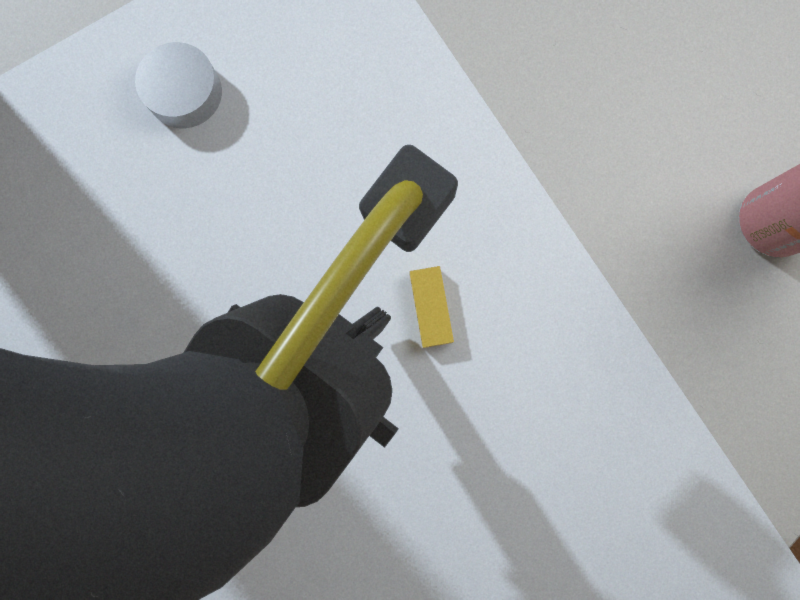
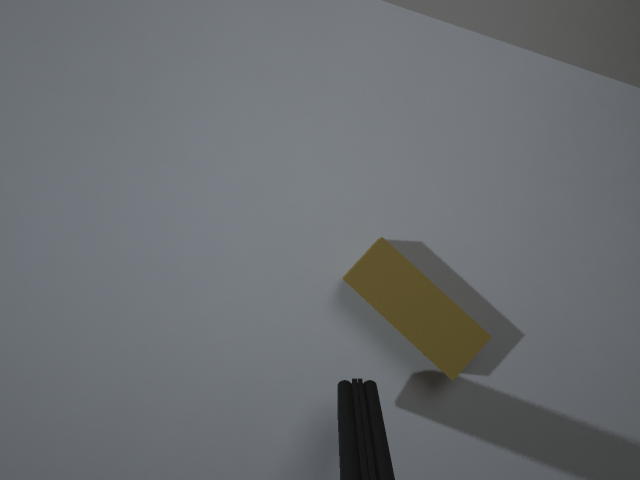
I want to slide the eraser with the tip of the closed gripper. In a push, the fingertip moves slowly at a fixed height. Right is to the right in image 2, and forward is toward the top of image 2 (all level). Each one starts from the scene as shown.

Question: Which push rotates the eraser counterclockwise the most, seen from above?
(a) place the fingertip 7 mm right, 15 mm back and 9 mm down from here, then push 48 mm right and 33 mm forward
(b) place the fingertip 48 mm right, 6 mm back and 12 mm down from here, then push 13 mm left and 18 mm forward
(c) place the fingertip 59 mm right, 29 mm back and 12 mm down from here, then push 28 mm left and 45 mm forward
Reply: (a)
